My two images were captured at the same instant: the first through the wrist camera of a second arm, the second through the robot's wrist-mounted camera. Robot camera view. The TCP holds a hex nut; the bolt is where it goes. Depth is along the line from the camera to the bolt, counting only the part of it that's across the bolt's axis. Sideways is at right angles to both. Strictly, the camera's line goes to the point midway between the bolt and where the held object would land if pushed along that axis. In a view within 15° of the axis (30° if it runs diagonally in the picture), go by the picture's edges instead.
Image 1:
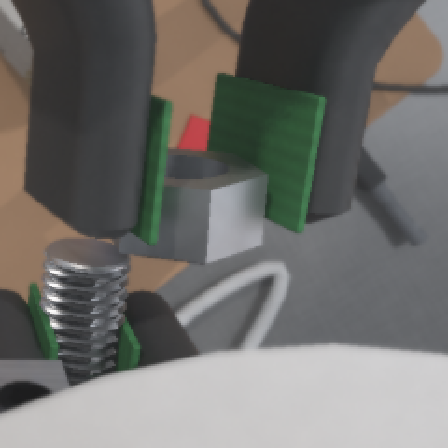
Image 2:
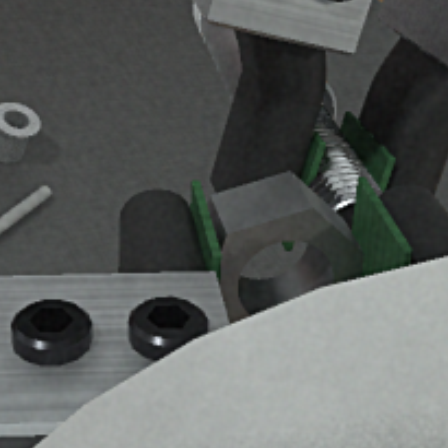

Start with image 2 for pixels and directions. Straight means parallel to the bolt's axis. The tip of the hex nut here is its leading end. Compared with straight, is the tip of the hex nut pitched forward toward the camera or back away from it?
The tip is pitched forward toward the camera.

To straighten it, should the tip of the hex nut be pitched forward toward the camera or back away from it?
The tip should be pitched back away from the camera.

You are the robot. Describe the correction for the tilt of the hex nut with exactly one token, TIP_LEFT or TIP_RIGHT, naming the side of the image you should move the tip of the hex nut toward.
TIP_RIGHT

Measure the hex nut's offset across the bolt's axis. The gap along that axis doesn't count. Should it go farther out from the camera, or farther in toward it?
Farther out from the camera, 5.3 mm.

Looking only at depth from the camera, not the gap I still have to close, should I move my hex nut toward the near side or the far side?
Toward the far side.

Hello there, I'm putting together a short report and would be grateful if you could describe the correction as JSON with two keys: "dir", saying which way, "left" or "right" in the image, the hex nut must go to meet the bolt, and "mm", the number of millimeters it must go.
{"dir": "right", "mm": 10.0}
